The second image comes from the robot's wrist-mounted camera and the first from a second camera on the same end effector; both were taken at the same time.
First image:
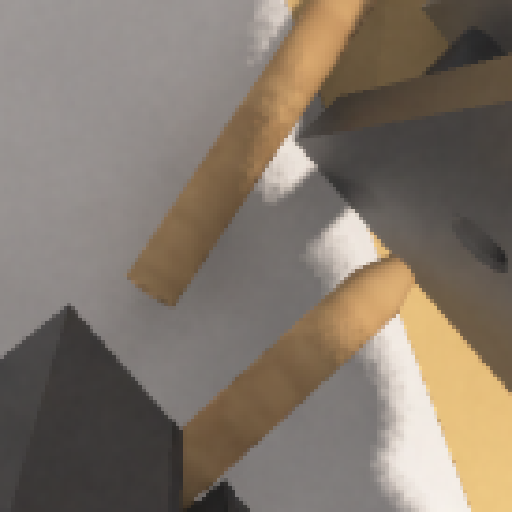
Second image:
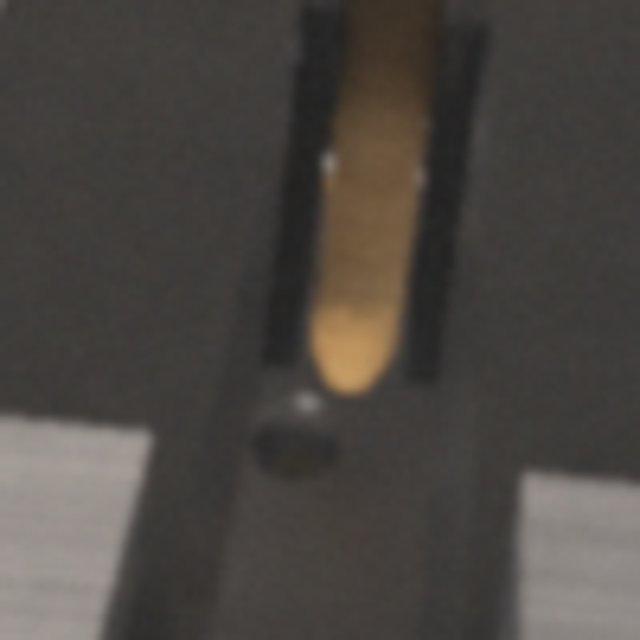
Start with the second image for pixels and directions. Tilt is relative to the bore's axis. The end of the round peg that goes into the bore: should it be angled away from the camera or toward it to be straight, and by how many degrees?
Away from the camera, 2°
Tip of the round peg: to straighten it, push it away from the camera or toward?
Away
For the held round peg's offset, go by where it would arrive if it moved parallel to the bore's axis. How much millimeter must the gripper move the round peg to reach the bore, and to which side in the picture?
3.1 mm to the left
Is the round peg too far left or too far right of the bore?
right
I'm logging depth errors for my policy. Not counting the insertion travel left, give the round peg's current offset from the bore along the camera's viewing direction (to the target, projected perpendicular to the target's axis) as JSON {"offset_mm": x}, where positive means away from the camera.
{"offset_mm": 0.9}
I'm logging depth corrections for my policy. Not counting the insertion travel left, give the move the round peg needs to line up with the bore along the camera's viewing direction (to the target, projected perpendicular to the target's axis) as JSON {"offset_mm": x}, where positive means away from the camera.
{"offset_mm": -0.9}
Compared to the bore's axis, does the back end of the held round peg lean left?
no
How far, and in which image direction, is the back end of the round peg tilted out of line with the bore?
3° to the right
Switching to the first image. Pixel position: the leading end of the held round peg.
(402, 268)
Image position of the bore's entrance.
(479, 244)
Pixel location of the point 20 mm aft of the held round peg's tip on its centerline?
(223, 431)
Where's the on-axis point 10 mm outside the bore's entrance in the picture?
(397, 329)
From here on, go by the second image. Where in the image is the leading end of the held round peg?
(349, 371)
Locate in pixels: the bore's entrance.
(297, 437)
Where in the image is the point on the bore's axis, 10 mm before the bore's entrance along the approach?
(300, 344)
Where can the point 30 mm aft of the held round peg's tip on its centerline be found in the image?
(393, 32)
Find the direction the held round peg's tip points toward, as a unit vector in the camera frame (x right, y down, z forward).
[-0.16, 0.74, 0.65]
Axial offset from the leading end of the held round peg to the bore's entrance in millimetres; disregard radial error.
6.0 mm
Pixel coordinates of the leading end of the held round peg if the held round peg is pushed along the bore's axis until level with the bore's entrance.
(346, 425)
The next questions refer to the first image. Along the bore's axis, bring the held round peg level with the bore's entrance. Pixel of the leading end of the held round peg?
(451, 217)
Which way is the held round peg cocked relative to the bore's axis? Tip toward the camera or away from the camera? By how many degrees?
toward, 1°
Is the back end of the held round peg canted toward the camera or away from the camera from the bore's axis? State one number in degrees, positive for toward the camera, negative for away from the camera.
-1
